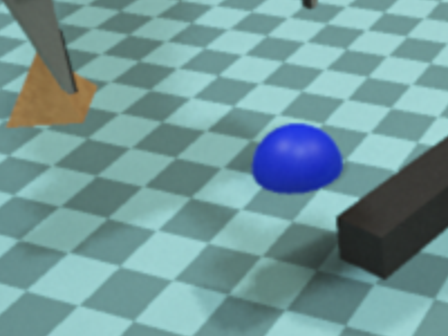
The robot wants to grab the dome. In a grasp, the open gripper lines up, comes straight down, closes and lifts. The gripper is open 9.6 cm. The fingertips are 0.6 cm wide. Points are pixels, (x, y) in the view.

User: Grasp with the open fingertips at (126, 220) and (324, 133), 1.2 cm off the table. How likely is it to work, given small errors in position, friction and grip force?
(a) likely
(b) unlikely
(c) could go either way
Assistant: c
